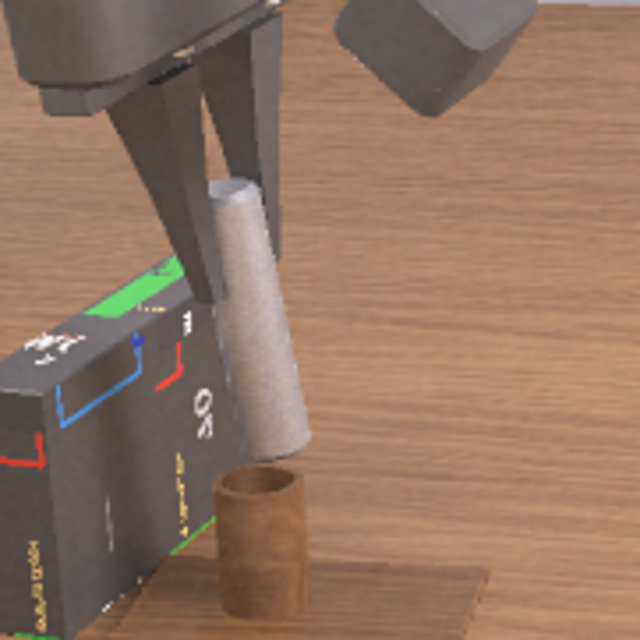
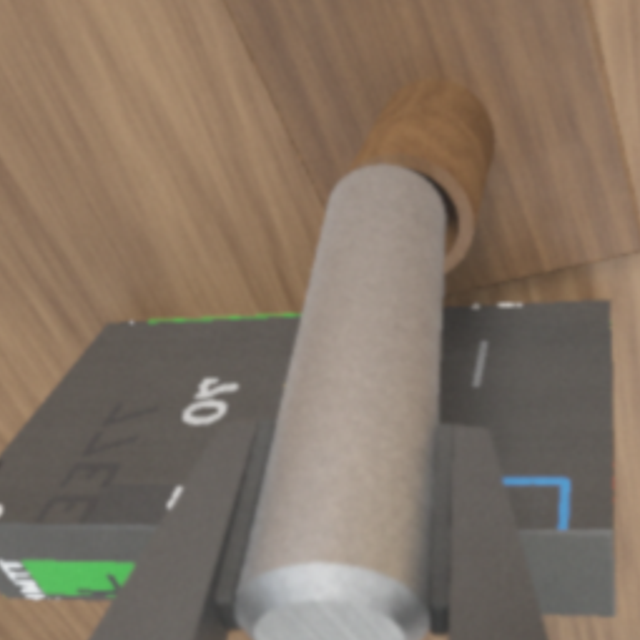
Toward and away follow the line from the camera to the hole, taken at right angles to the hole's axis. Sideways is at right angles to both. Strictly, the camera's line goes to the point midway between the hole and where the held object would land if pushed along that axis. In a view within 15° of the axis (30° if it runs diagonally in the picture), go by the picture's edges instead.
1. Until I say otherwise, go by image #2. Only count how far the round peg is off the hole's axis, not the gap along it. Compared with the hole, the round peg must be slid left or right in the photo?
Right

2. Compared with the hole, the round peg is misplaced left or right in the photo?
Left

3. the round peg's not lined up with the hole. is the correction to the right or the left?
to the right

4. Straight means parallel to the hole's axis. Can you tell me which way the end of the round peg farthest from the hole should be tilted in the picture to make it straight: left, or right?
Left

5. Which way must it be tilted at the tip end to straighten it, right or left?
right

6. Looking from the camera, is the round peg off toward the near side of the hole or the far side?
Near side
